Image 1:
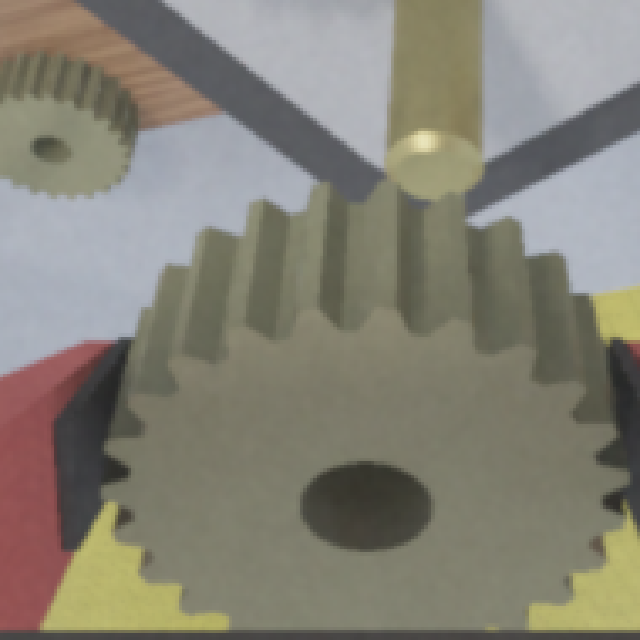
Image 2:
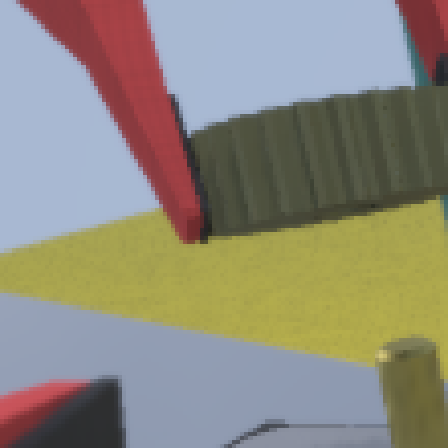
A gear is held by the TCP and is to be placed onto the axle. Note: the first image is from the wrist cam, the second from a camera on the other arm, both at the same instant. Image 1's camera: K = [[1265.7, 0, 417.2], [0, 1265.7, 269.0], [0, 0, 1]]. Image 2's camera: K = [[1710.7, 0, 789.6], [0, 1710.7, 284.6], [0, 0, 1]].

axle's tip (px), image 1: (433, 175)
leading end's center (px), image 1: (371, 374)
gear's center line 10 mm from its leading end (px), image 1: (368, 461)
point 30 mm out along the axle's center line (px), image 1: (424, 456)
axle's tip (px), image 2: (404, 344)
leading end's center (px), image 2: (346, 211)
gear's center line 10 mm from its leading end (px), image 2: (331, 145)
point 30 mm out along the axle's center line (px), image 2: (367, 154)
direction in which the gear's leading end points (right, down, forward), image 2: [0.21, 0.98, 0.03]
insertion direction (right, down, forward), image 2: [0.12, 0.95, 0.28]
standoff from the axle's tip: 22.3 mm
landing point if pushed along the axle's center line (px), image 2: (374, 352)
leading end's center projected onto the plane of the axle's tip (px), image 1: (383, 174)

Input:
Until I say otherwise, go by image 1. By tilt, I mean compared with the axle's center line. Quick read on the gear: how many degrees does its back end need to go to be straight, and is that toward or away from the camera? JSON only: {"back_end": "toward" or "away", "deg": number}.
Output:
{"back_end": "away", "deg": 15}

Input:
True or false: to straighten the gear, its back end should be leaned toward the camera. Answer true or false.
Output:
false

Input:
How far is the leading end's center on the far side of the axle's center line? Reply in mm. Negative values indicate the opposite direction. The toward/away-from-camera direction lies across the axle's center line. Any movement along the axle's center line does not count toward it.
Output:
0.3

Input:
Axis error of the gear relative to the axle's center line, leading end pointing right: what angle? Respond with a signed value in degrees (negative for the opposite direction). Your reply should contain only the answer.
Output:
-1

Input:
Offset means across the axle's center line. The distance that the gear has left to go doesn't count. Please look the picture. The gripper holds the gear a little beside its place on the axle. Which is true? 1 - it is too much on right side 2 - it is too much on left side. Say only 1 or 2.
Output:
2

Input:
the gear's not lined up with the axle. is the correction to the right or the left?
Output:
to the right

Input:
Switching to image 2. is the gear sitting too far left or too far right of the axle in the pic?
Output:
too far left
